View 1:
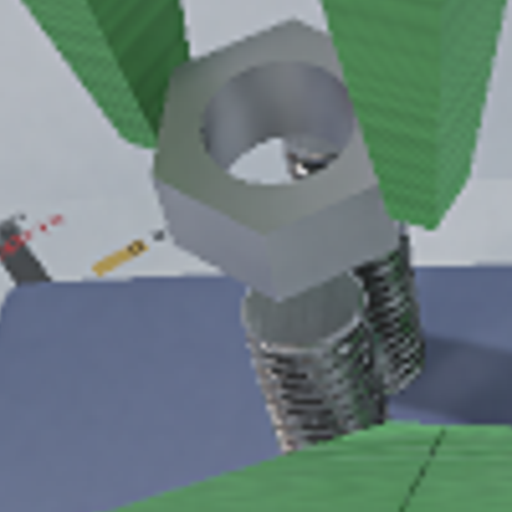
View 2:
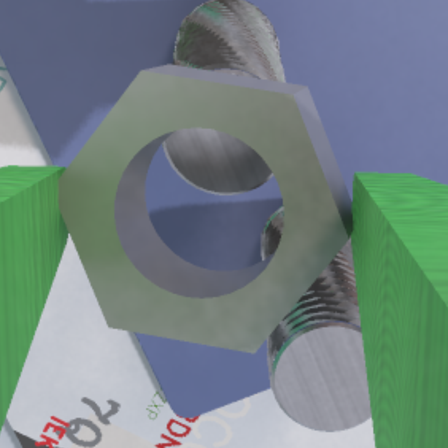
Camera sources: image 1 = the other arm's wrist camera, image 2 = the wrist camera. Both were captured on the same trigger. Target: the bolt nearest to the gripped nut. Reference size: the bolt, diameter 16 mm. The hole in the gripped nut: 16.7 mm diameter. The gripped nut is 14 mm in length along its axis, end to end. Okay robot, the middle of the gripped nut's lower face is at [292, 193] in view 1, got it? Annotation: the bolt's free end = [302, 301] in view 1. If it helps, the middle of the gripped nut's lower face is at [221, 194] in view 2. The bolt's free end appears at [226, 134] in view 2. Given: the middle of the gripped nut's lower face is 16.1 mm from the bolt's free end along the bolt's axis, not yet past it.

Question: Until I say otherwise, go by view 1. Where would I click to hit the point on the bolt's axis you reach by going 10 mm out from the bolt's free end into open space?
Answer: [287, 243]
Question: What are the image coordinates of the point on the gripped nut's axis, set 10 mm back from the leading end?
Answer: [282, 140]
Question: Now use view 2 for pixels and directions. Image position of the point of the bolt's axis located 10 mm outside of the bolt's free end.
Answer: [226, 157]
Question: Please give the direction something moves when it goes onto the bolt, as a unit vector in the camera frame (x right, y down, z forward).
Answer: [-0.03, -0.34, 0.94]
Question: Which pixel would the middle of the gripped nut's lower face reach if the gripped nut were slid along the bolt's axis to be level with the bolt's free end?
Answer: [222, 153]
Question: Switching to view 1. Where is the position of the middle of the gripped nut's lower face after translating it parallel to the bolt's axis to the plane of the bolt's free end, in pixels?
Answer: [314, 289]
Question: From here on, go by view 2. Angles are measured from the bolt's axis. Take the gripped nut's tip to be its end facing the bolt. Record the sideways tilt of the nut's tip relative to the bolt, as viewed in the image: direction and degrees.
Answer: Right, 9°
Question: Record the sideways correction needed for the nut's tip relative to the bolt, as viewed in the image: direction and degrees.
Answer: Left, 9°
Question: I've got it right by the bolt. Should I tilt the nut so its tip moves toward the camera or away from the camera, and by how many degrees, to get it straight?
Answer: Tip toward the camera, 9°
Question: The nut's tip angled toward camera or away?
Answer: away
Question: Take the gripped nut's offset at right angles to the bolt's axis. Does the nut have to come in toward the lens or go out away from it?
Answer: in
